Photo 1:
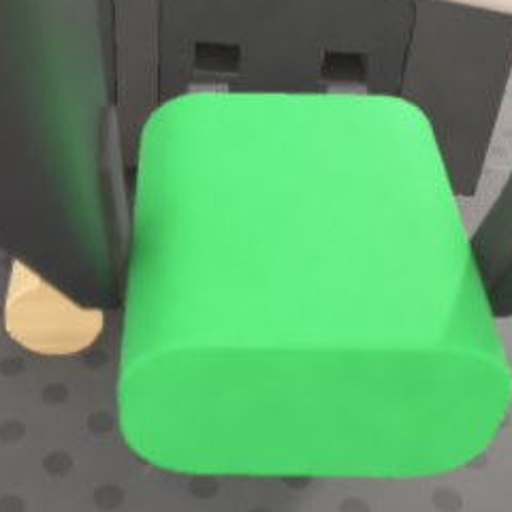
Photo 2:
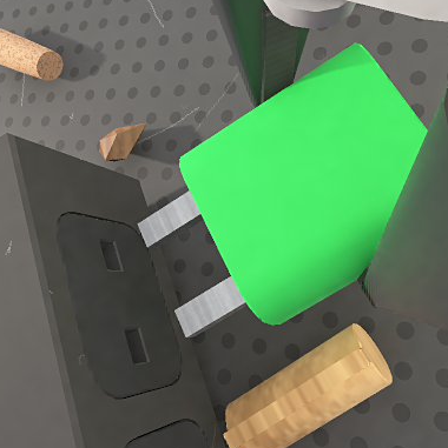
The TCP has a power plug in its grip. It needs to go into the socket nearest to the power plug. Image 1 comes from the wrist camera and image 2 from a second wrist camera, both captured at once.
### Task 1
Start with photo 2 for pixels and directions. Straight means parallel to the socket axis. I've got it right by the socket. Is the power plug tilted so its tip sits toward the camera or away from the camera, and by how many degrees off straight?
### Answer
Tip toward the camera, 6°
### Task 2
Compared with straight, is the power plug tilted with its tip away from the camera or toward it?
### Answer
It's tilted with its tip toward the camera.
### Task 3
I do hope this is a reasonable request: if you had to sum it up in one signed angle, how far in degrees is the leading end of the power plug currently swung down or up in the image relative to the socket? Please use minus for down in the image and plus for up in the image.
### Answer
-4°
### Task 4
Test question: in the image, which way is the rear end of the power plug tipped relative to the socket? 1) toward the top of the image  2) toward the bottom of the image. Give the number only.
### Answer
1
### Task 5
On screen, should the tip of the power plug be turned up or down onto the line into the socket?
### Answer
up
